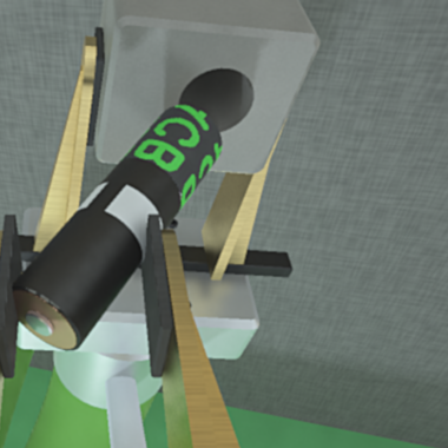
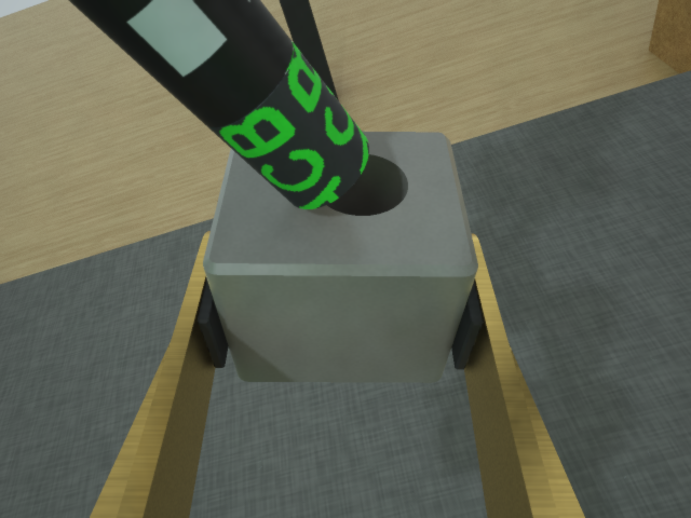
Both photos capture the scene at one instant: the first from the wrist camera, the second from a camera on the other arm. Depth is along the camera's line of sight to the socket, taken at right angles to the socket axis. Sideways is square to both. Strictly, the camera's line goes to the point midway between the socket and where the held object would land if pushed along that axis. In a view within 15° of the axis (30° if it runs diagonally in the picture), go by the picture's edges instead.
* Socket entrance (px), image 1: (215, 102)
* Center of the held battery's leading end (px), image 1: (189, 137)
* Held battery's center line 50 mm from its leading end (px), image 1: (82, 269)
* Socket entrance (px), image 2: (360, 182)
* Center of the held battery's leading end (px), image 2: (327, 168)
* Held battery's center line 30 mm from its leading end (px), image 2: (209, 41)
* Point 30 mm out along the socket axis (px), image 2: (367, 36)
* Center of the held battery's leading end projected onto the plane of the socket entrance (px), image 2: (327, 200)
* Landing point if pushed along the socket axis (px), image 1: (185, 118)

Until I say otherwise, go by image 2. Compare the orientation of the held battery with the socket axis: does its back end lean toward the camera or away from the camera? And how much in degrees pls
Toward, 7°

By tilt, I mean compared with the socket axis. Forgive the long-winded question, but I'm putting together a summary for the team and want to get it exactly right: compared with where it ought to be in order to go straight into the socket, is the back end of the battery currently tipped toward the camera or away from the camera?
Toward

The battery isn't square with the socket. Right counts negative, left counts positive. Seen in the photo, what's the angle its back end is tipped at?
32°

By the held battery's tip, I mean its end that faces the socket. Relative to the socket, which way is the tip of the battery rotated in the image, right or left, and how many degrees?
Right, 32 degrees

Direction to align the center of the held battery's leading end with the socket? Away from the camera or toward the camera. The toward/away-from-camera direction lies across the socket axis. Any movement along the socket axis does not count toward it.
Away

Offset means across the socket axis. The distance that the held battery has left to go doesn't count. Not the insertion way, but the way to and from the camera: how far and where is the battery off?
5.4 mm too close to the camera

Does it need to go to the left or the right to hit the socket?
right

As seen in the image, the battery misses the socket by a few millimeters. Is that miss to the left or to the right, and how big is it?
To the left, 6.6 mm
